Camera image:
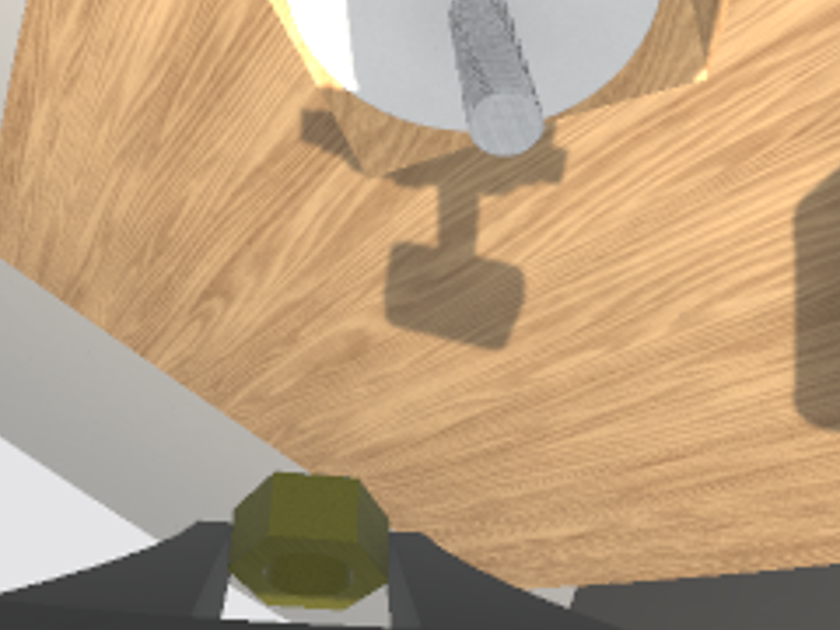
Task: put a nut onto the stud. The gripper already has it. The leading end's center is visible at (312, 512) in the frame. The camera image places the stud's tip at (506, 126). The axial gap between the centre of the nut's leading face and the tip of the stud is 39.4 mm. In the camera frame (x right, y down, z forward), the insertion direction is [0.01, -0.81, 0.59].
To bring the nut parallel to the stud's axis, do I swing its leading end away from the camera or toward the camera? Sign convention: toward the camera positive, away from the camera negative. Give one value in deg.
+1
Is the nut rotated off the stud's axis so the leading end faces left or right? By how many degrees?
0°
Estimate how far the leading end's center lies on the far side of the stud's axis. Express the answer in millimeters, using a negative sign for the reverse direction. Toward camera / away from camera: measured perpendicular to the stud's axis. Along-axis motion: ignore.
+26.4
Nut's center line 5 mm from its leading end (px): (310, 549)
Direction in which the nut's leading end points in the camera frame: [0.01, -0.80, 0.60]
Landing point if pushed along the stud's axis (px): (325, 287)
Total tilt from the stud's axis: 1°
